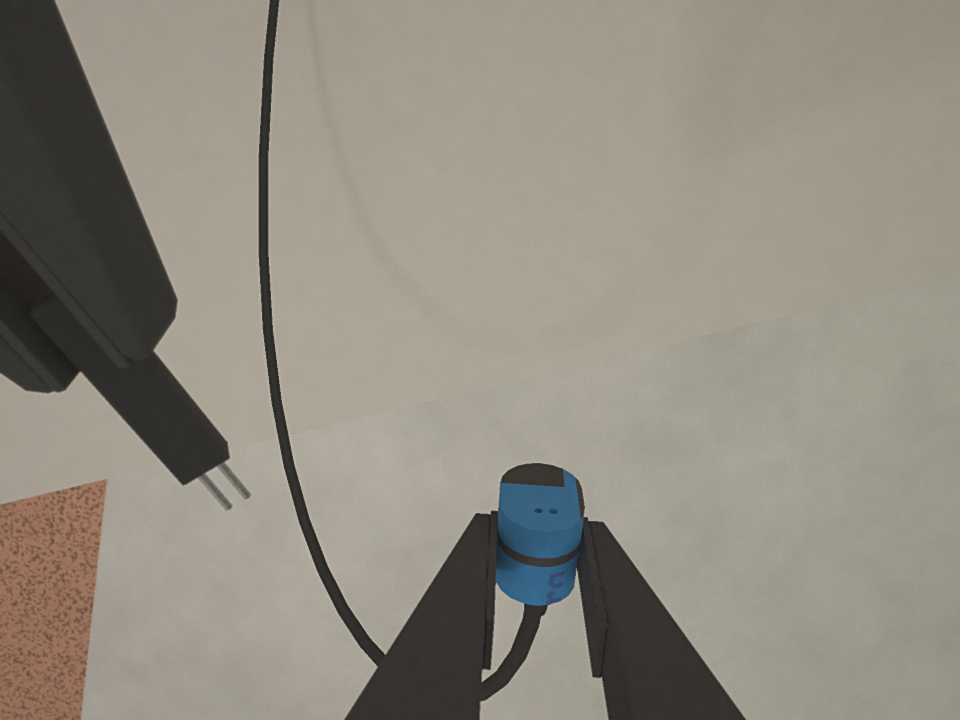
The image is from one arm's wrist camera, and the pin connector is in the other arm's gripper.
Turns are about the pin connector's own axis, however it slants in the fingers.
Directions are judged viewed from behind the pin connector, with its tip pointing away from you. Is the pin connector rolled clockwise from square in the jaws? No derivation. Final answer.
no
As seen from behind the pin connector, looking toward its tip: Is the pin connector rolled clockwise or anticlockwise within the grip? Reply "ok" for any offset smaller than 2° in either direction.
anticlockwise
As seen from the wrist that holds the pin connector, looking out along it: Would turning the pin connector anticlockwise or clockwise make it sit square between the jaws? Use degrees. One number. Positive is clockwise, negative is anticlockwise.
24
